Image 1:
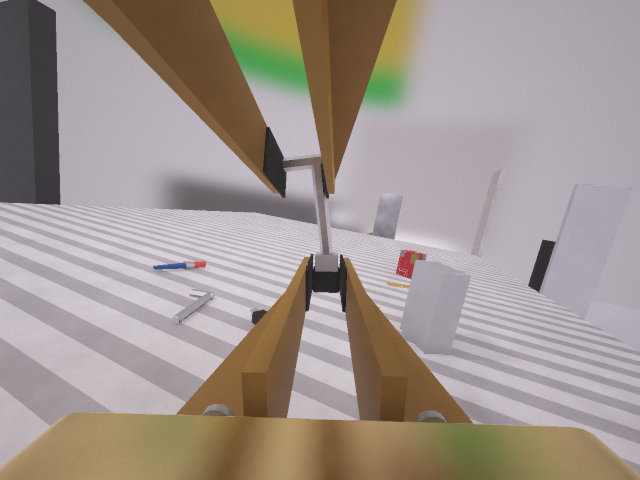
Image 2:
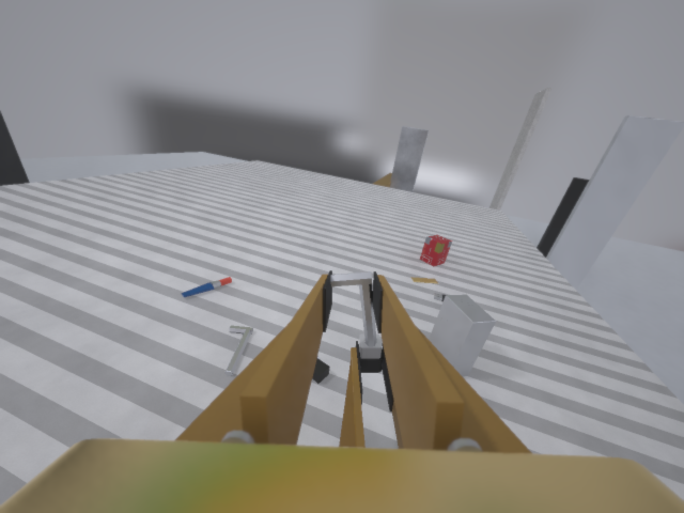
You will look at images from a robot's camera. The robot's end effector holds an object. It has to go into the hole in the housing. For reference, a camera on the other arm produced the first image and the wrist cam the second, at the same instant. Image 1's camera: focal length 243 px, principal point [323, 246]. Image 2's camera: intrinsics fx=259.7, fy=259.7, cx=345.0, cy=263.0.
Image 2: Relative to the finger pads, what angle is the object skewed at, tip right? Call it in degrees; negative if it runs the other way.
7

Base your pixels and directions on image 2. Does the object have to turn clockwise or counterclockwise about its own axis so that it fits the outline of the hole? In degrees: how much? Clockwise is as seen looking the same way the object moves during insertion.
Can't tell exactly from this view: probably between 2° clockwise and 29° counterclockwise. I'd look again from closer, or from another side.

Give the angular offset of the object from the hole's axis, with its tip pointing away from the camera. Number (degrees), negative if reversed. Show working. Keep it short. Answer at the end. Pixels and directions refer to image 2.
Tip at [371, 343]
50 mm back along its center line: [365, 286]
If it were straight, that would be at [375, 282]
The difference has a component of 3.7 px towards the camera
At about 0.93 px/mm, that's 3.7 / 0.93 = 4.0 mm
Its tail end leans asin(4.0 / 50) = 5° that way, so its tip points away from the camera
=> 5

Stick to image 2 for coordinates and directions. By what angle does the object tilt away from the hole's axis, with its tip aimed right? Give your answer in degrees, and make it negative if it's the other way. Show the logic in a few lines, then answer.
Tip at [371, 343]
50 mm back along its center line: [365, 286]
If it were straight, that would be at [375, 282]
The difference has a component of 9.1 px left
At about 1.69 px/mm, that's 9.1 / 1.69 = 5.4 mm
Its tail end leans asin(5.4 / 50) = 6° that way, so its tip points right
=> 6

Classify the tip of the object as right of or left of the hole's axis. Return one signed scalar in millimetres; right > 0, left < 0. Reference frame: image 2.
0.6

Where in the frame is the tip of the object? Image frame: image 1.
[326, 253]

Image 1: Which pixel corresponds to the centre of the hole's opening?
[326, 253]

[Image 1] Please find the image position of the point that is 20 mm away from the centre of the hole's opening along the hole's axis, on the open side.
[327, 222]

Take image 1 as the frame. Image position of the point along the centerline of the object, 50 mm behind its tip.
[318, 171]

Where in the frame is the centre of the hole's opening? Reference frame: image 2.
[370, 340]

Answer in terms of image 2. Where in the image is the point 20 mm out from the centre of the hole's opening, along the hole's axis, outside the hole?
[371, 318]

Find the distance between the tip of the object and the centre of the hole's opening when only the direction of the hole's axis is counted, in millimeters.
0.5 mm

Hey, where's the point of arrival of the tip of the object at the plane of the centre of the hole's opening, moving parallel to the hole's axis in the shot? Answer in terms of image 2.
[371, 343]

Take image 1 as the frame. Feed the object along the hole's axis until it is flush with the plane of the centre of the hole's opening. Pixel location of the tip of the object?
[326, 254]
